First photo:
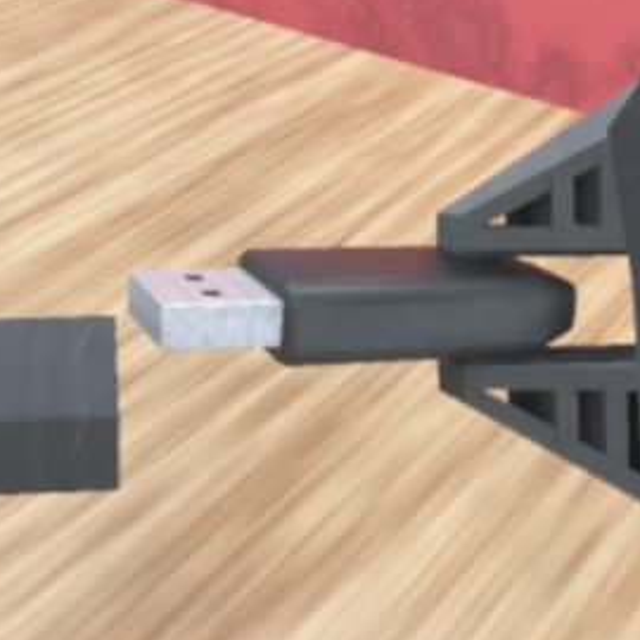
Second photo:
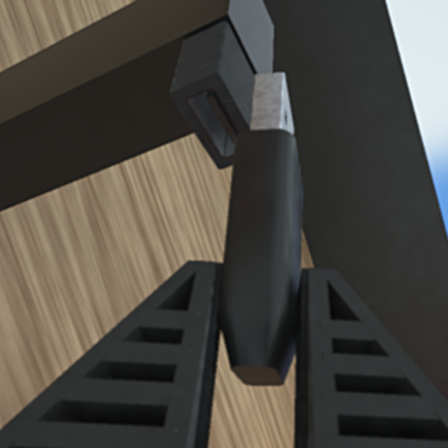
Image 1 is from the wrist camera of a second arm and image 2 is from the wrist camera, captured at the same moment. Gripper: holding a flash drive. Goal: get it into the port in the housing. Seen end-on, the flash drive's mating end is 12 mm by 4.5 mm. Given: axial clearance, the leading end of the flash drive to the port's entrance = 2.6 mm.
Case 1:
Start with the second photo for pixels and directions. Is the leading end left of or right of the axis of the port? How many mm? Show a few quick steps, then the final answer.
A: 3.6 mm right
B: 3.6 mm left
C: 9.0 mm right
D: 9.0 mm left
Leading end at (275,102), port at (218,125)
Gap along the axis ≈ 2.6 mm
Pushed straight in, it lands at (275,93)
Its miss has a component of 54.2 px right
Scale that way ≈ 6.0 px/mm
Offset = 54.2 / 6.0 = 9.0 mm
So: C
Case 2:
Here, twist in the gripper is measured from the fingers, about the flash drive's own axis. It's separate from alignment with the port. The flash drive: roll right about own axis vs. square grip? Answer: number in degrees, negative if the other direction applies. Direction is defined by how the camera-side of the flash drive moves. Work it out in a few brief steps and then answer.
Across its leading end, its midline runs from (261,103) to (289,101)
Square in the fingers, that would run from (261,101) to (289,103)
So it's rolled about 12° left
So: -12
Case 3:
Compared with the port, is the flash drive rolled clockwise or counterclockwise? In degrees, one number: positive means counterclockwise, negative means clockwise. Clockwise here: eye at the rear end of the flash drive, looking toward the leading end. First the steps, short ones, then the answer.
Across its leading end, its midline runs from (261,103) to (289,101)
Matched to the port, that would run from (262,106) to (288,98)
So it's rolled about 16° clockwise
So: -16
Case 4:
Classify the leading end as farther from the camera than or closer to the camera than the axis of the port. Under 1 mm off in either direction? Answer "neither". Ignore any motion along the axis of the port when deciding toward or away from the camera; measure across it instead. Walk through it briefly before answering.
The second photo: leading end at (275,102), port at (218,125)
The first photo: leading end at (143,309), port at (117,399)
Let g be the gap along the axis, d the offset away from the second photo's camera, and s the offset to the right in the second photo
s ≈ 9.0 mm
In the second photo it looks -5.1 mm out along the axis: 0.56 g + 0.83 d - 0.07 s = -5.1
In the first photo it looks 2.7 mm out along the axis: 1.0 g - 0.01 d = 2.7
Solving: g = 2.6 mm, d = -7.2 mm
So: Closer
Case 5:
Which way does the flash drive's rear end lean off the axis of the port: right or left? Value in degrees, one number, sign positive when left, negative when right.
0
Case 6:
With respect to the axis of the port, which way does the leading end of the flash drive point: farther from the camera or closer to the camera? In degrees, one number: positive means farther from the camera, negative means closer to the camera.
-14
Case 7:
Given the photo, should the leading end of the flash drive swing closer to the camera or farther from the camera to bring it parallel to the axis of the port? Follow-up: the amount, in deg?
14° farther
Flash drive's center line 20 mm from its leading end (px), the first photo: (335,303)
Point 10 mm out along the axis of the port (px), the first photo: (217,395)
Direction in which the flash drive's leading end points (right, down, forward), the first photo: [-0.95, -0.02, -0.31]
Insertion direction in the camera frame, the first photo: [-1.00, 0.02, -0.07]
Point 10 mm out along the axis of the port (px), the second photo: (213,161)
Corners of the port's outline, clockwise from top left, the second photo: (186,100), (212,88), (247,148), (223,157)
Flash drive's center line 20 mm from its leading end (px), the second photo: (268,208)
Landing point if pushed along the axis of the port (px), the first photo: (116,310)
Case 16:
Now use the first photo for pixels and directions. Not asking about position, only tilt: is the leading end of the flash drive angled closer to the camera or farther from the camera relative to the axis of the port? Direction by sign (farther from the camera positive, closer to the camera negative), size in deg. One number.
-14
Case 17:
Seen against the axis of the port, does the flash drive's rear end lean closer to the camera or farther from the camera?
Farther
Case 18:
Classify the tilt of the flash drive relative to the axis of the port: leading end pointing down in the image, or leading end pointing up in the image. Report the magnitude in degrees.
1° down
